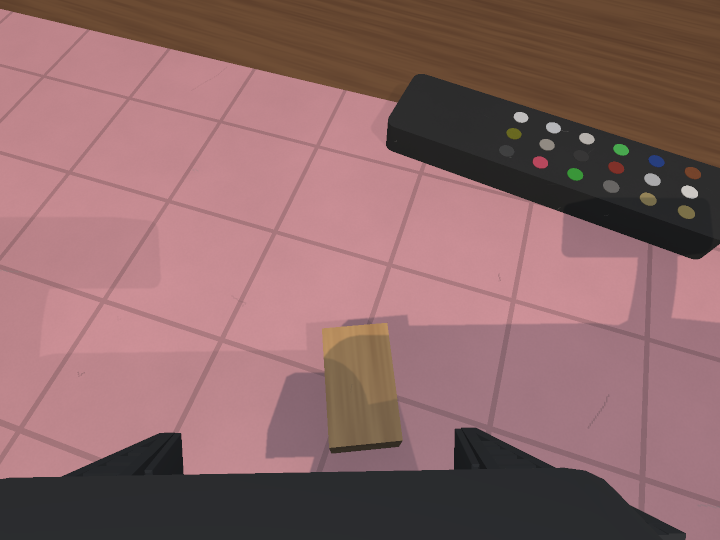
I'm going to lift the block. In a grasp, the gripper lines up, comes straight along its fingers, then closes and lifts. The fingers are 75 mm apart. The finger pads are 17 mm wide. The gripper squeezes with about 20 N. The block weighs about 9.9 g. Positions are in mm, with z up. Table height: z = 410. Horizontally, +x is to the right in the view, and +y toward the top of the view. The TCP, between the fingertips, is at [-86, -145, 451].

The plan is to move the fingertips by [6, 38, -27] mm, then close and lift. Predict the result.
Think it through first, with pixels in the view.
Open fingertips: [243, 357] and [446, 354]
Their height above the table: 14 mm
Way in: clear.
The fingers overlap it by 8 mm from their tips.
Width at the pads: 25 mm
Once gripped, the pads press on it about 5° from head-on.
Weight: about 9.9 g
Center of mass: [359, 386]
The pads can hold that.
Answer: It's held firmly, and lifts cleanly.

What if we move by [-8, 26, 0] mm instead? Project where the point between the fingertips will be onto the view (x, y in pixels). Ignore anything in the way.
[295, 366]
